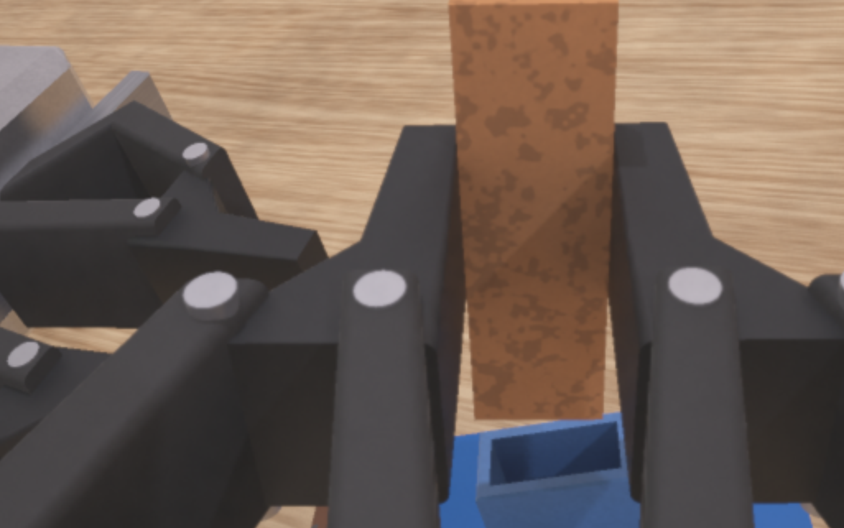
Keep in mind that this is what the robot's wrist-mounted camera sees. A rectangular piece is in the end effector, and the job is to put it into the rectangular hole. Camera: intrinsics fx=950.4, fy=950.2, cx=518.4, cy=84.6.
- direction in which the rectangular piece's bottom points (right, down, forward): [0.02, 0.86, 0.51]
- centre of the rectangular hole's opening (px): [554, 453]
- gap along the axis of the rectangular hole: 10.8 mm
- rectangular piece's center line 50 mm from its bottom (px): [534, 96]
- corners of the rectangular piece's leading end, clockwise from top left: [476, 383], [599, 382], [603, 419], [474, 420]
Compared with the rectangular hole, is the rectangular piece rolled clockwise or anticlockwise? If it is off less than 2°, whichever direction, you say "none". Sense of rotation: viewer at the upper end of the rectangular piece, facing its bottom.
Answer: none
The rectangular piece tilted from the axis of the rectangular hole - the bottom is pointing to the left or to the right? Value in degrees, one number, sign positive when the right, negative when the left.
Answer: -11
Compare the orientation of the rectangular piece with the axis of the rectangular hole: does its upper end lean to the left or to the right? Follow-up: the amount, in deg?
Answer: right, 11°
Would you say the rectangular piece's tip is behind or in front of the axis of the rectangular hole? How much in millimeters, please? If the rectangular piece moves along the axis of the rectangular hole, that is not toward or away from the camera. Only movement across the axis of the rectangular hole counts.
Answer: behind, 0.3 mm
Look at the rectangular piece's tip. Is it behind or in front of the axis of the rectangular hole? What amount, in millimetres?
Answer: behind, 0.3 mm
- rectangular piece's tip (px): [538, 401]
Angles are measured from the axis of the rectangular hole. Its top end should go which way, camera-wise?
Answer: Away from the camera.
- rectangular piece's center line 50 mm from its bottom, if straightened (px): [445, 104]
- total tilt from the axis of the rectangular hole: 12°
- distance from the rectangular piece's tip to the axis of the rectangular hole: 0.3 mm
